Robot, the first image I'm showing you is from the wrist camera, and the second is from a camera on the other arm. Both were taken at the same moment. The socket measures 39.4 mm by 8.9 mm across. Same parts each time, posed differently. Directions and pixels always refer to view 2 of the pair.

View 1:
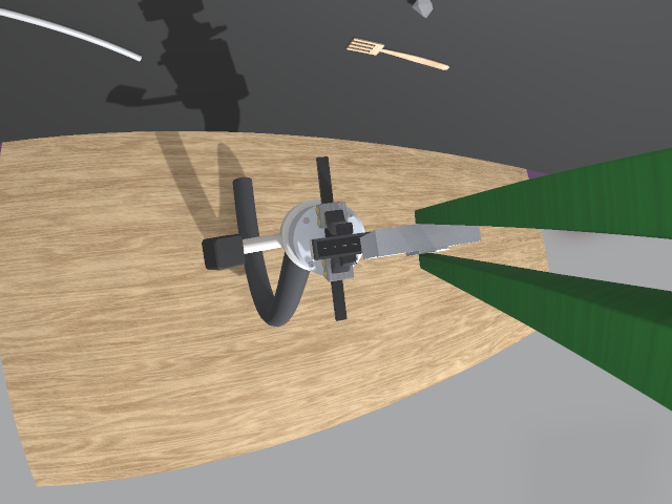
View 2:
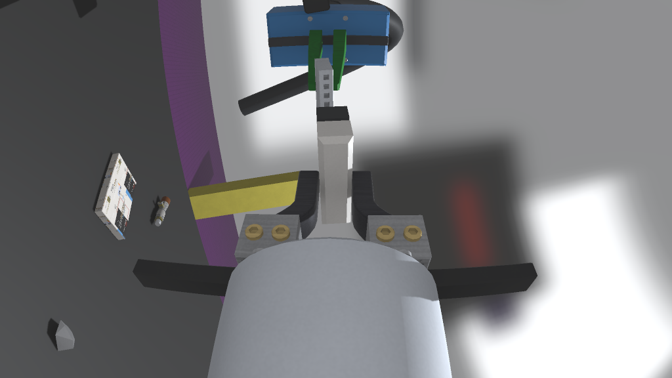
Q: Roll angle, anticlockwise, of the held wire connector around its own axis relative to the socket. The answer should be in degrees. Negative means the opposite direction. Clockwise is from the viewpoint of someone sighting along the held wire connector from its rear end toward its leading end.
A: 0
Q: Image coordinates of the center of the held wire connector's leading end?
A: [326, 100]
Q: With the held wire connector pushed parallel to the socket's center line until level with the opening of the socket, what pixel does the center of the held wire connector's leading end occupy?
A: [333, 163]

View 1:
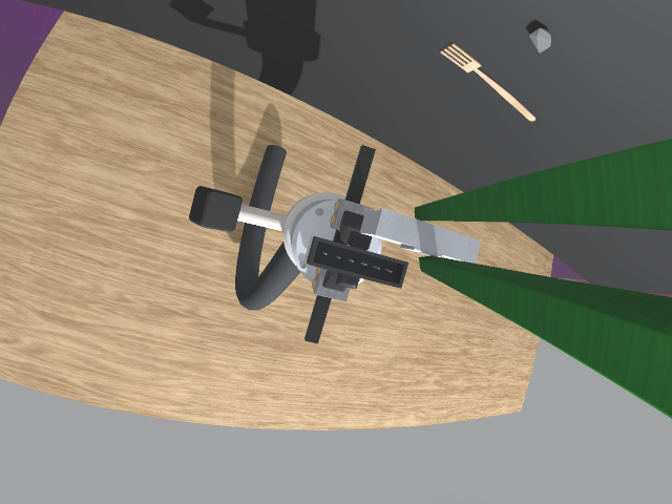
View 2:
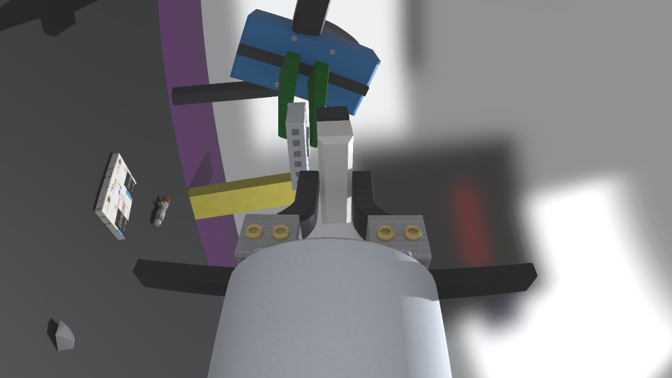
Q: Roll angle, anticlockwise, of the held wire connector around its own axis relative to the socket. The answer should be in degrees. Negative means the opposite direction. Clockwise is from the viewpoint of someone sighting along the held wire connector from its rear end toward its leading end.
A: 0
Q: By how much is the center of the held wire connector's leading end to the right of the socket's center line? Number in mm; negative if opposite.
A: -15.8
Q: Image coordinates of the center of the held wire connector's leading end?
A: [297, 159]
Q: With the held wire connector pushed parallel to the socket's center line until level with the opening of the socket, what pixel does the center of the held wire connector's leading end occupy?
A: [297, 175]

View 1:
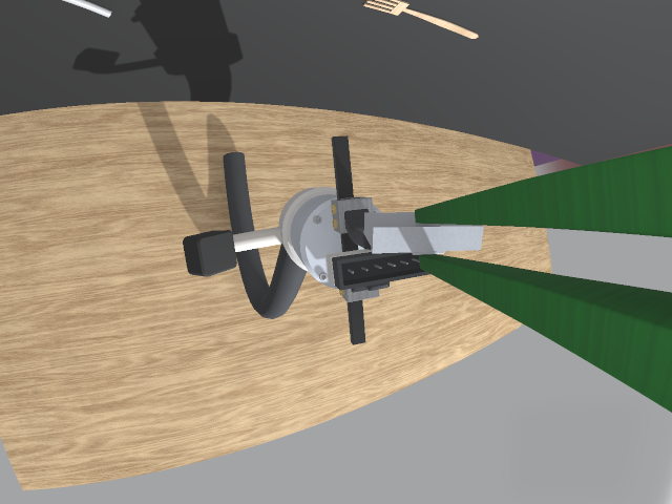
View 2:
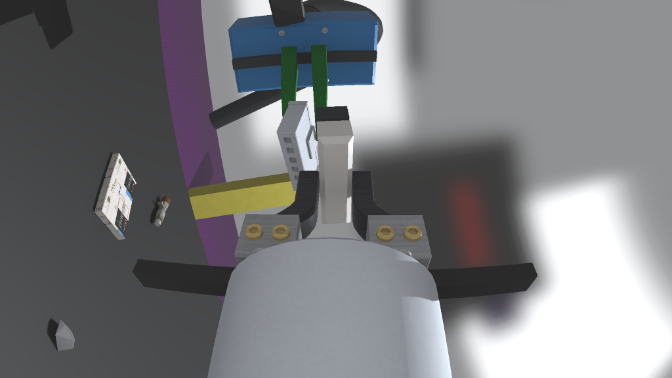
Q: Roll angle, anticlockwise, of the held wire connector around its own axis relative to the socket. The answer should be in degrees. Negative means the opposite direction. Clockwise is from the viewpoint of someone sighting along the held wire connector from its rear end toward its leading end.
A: -5
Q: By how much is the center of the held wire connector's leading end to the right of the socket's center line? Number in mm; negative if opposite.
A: -17.0
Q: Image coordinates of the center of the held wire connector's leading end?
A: [294, 164]
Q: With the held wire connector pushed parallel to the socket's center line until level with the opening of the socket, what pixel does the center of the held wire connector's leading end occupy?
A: [293, 171]

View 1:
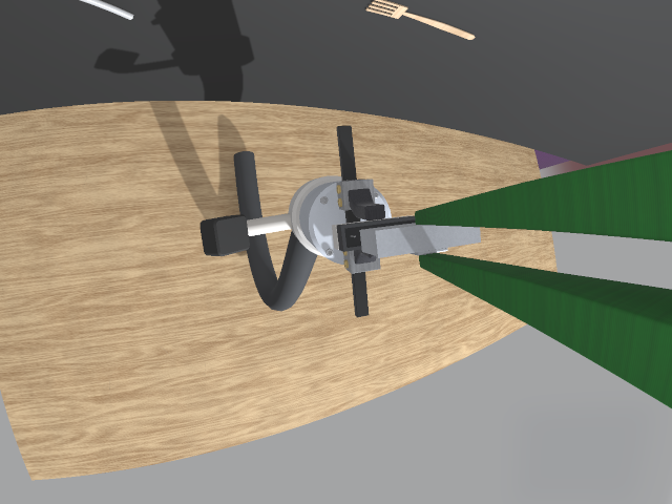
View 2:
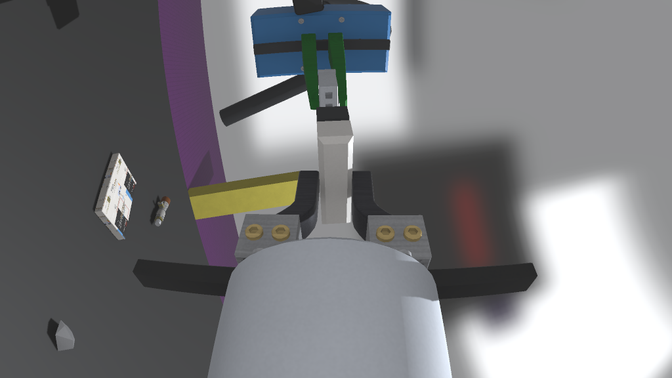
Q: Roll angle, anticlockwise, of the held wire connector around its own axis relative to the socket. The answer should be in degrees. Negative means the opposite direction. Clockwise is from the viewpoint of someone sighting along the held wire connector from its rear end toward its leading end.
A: 0
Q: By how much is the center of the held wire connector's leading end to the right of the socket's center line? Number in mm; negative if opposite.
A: 0.0
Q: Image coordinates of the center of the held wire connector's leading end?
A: [329, 123]
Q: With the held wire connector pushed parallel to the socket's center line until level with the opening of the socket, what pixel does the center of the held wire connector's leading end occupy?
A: [332, 151]

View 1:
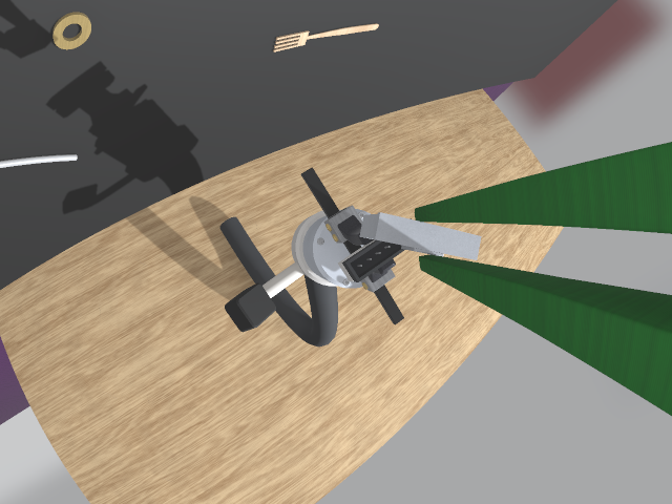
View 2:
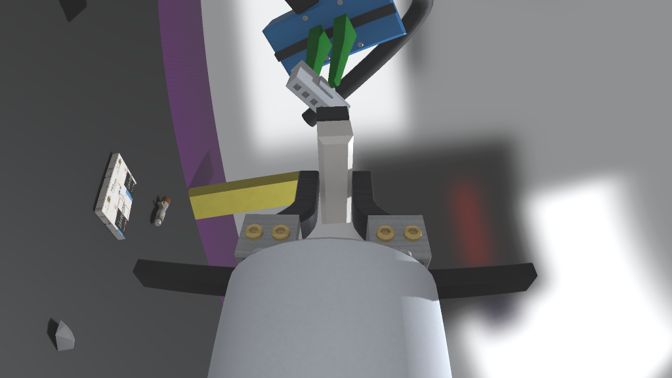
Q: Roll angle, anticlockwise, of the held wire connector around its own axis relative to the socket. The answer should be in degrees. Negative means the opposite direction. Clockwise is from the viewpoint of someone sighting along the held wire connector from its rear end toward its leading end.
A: -43
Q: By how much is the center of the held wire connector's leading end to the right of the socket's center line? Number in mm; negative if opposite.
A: -5.2
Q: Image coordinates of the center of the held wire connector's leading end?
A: [317, 105]
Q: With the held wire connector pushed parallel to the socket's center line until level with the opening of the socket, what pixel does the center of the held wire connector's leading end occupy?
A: [319, 148]
